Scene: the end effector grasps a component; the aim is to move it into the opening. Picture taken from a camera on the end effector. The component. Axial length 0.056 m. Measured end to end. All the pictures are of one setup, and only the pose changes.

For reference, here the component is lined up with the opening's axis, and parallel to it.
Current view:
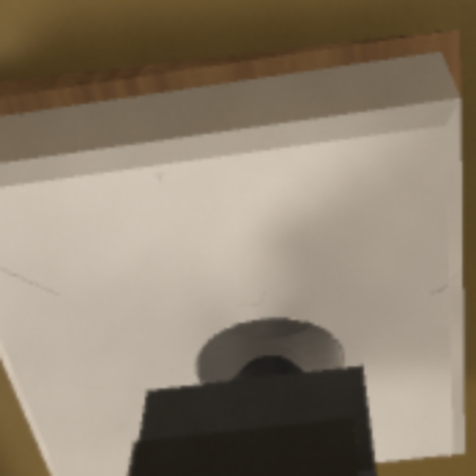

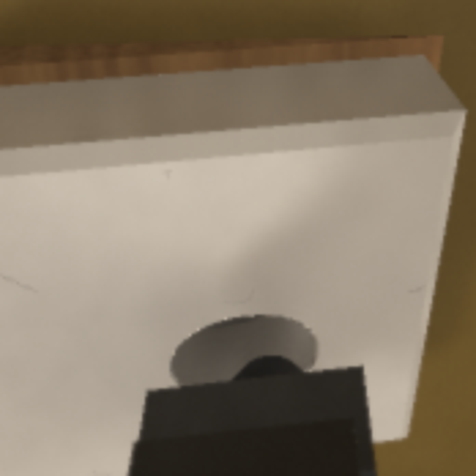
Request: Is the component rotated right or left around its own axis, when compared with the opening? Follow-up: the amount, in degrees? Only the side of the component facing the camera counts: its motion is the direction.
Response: 9 degrees left
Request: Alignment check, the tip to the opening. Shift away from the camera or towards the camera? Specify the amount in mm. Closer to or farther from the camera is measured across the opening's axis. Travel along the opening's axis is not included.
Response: 1.4 mm towards
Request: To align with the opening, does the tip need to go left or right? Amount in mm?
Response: 2.4 mm left
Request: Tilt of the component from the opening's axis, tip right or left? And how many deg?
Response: 11 degrees right
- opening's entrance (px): (245, 359)
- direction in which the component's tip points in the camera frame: [0.00, -0.64, 0.77]
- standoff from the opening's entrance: 1.5 mm

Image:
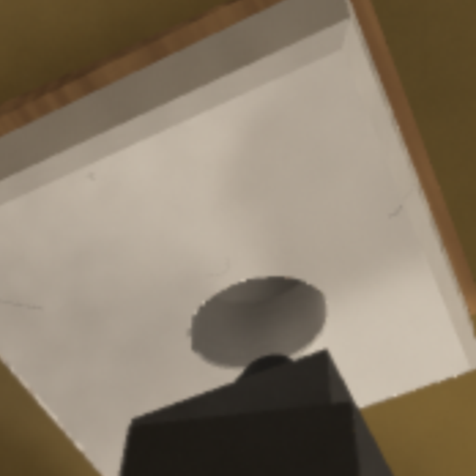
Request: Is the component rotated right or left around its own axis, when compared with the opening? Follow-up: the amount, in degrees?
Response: 0 degrees
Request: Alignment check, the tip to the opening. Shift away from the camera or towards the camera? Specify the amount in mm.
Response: 2.4 mm towards
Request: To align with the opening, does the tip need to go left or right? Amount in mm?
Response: 1.2 mm left
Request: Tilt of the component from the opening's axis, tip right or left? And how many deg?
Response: 1 degree right
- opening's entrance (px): (258, 325)
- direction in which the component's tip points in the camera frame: [0.00, -0.64, 0.77]
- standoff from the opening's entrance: 5.9 mm

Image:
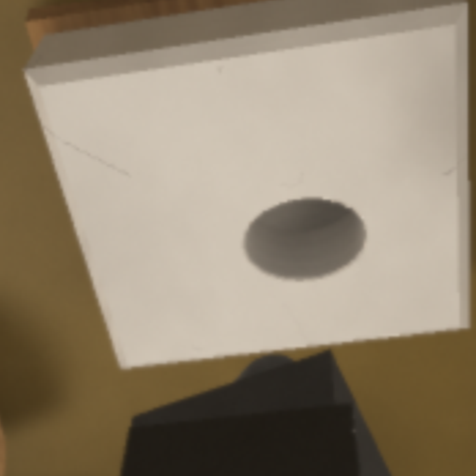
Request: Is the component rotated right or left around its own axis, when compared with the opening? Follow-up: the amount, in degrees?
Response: 15 degrees left
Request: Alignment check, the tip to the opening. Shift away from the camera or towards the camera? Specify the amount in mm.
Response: 1.1 mm towards
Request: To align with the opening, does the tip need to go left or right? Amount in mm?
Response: 5.1 mm right
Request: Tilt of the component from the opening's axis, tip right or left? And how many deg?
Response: 0 degrees
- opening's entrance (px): (305, 240)
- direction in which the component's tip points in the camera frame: [0.00, -0.64, 0.77]
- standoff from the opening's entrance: 28.7 mm

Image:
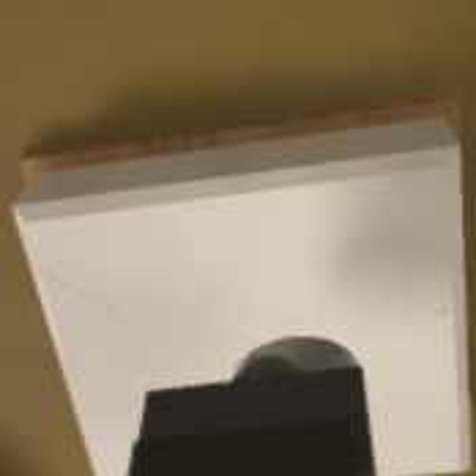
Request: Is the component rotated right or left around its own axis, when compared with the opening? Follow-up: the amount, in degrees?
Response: 0 degrees
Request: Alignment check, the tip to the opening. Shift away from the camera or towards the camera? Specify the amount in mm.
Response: 9.2 mm away
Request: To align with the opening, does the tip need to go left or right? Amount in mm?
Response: 3.6 mm right
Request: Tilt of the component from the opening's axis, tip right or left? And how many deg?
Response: 1 degree left
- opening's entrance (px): (297, 378)
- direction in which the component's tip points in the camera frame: [0.00, -0.64, 0.77]
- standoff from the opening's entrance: 13.7 mm
